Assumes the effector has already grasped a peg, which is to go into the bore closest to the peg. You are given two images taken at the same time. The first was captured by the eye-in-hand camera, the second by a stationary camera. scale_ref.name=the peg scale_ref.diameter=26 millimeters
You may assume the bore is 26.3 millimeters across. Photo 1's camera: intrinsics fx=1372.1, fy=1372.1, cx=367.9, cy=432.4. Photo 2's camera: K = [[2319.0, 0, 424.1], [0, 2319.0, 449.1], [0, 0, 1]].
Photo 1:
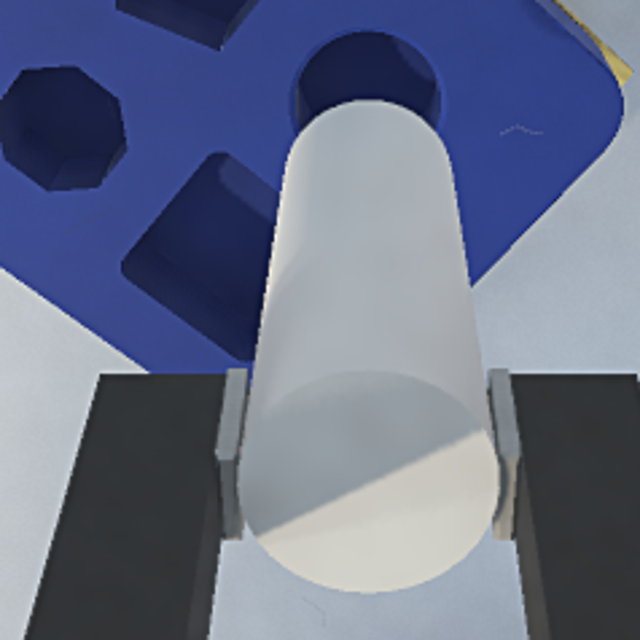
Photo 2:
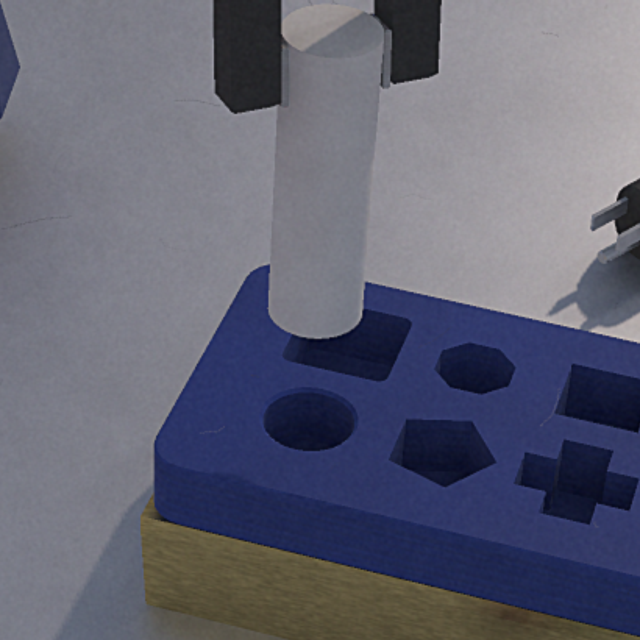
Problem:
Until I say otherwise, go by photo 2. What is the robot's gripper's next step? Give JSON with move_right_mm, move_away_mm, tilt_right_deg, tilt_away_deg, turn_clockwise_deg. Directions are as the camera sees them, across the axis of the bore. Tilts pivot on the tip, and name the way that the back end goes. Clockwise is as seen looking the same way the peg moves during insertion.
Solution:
{"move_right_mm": 0.1, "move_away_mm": 0.0, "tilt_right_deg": 0, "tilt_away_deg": 0, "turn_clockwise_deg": 0}
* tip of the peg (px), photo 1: [368, 183]
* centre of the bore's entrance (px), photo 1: [368, 106]
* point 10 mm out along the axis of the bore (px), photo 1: [368, 123]
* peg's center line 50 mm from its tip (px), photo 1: [368, 322]
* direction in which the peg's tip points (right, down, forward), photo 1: [0.00, -0.50, 0.87]
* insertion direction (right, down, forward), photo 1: [0.00, -0.51, 0.86]
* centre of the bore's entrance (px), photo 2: [309, 418]
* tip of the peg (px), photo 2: [315, 309]
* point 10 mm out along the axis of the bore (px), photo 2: [310, 391]
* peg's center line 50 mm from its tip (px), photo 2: [324, 157]
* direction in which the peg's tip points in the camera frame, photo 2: [-0.08, 0.75, 0.65]
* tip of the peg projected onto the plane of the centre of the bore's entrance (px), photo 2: [308, 418]
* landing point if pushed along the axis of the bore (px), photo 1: [368, 106]
